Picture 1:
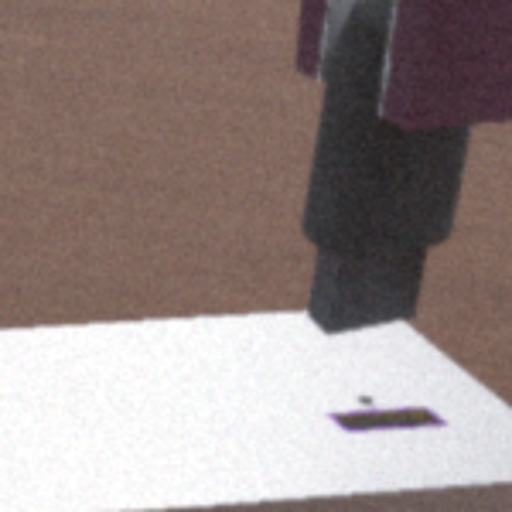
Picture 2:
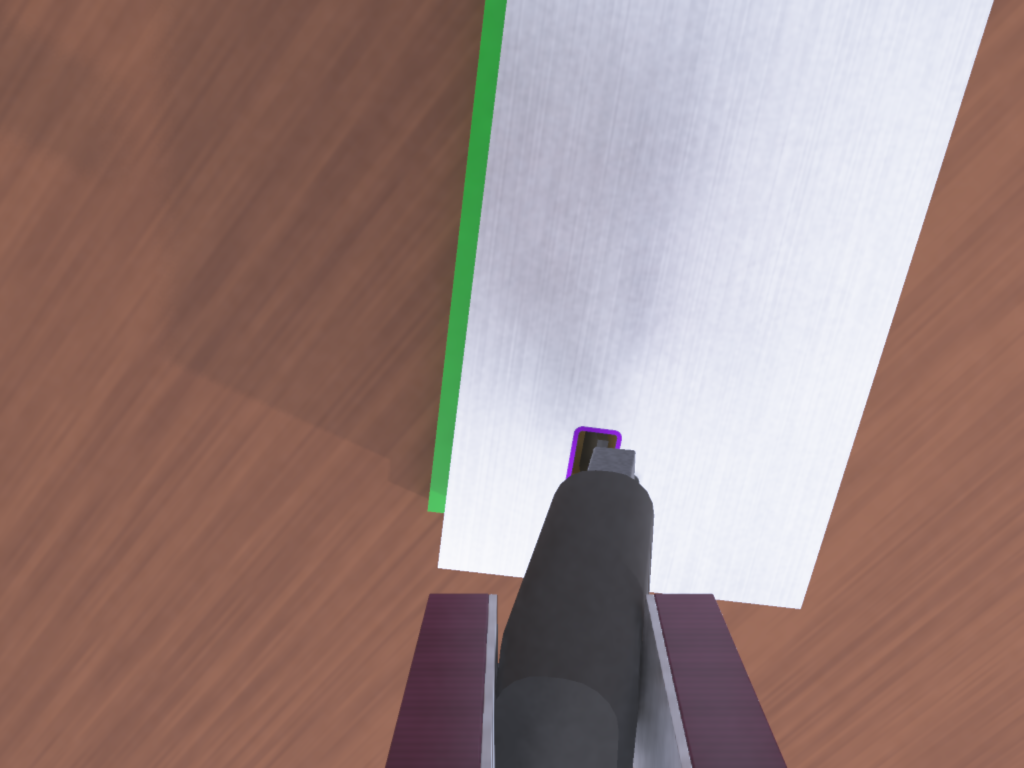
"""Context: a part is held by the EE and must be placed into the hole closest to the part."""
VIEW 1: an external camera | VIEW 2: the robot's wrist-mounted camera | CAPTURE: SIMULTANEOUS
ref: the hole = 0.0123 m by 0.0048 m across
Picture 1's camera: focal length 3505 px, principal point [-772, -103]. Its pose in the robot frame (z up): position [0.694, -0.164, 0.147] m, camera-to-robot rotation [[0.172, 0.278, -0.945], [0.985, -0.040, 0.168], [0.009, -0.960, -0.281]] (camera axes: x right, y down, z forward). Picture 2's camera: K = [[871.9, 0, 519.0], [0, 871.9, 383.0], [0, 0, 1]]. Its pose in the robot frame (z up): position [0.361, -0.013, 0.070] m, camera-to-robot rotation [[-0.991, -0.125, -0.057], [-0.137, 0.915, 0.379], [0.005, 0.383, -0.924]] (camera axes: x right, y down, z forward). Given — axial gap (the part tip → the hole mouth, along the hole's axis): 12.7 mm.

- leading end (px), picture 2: [612, 498]
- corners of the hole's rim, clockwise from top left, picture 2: [579, 430], [617, 434], [600, 520], [563, 516]
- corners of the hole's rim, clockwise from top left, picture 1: [328, 414], [425, 407], [445, 424], [347, 431]
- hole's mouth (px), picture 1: [386, 419]
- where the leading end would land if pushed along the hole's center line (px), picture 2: [602, 446]
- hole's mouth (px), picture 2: [590, 476]
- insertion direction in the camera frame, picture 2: [0.00, -0.38, 0.92]
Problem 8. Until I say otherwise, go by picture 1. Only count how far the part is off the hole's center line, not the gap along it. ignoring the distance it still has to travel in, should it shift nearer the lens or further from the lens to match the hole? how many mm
further from the lens, 1.5 mm
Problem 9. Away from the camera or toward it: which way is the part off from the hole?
toward
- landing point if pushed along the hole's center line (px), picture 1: [349, 419]
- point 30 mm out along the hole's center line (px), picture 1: [413, 180]
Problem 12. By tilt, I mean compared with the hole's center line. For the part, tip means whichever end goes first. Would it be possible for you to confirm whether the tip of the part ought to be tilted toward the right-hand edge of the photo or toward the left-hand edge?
It ought to be tilted toward the right-hand edge.
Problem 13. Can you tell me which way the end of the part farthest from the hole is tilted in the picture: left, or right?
Right
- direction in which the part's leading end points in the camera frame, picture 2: [0.19, -0.30, 0.93]
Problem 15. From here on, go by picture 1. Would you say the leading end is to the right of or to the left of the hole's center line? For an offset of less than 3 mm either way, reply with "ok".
left
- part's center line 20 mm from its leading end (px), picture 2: [591, 595]
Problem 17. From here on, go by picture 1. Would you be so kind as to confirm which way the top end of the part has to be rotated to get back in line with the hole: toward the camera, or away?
Away
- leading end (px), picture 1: [360, 319]
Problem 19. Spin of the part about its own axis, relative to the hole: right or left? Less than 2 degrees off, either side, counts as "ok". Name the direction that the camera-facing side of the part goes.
right
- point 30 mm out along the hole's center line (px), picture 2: [615, 631]
